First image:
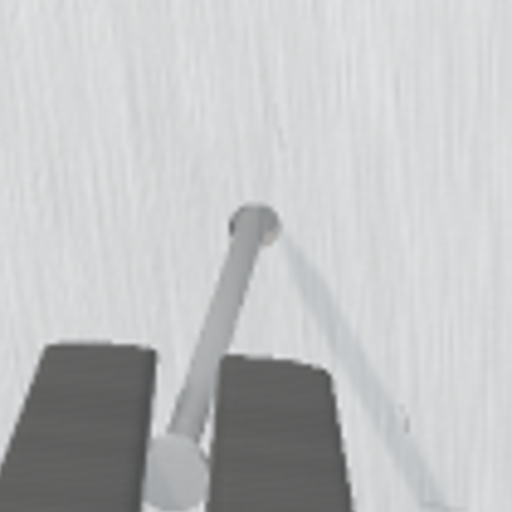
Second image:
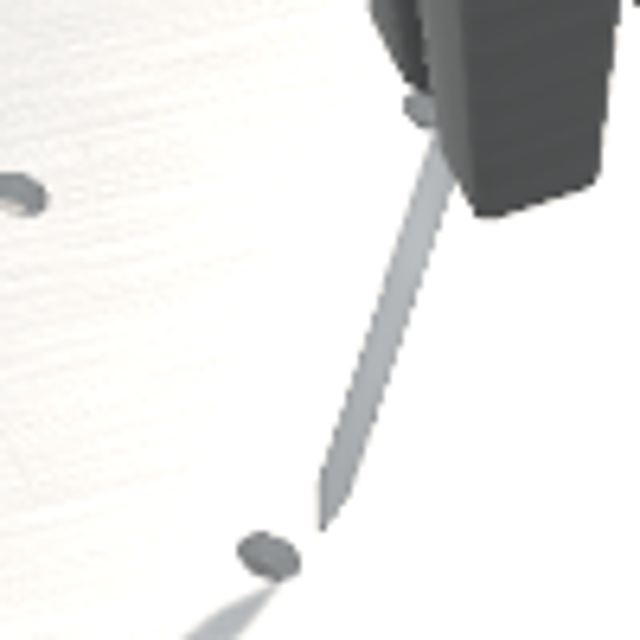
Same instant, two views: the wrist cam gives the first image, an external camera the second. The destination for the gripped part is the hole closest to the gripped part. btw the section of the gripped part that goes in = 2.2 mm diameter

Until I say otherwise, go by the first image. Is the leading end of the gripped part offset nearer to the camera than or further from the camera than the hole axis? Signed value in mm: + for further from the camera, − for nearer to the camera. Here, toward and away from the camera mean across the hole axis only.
-3

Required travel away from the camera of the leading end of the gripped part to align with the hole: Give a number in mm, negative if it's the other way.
+3

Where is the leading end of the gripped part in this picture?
(258, 205)

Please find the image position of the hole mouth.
(255, 226)

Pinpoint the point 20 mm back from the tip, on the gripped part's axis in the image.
(219, 324)

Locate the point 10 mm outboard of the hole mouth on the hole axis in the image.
(252, 285)

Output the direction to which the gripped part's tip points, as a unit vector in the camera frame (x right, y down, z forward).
[0.13, -0.40, 0.91]

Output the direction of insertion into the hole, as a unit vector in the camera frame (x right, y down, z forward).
[0.01, -0.42, 0.91]

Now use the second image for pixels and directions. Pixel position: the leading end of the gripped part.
(319, 532)

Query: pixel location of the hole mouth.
(269, 556)

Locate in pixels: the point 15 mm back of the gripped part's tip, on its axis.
(384, 337)

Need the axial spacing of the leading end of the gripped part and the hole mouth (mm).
2 mm

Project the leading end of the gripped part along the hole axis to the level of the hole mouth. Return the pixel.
(310, 553)

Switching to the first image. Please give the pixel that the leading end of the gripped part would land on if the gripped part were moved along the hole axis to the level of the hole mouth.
(258, 195)

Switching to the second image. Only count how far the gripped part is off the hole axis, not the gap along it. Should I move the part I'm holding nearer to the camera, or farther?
I should move it nearer.

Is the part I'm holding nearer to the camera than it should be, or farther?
It's farther than it should be.

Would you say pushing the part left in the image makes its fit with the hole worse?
No

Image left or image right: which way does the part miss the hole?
Image right
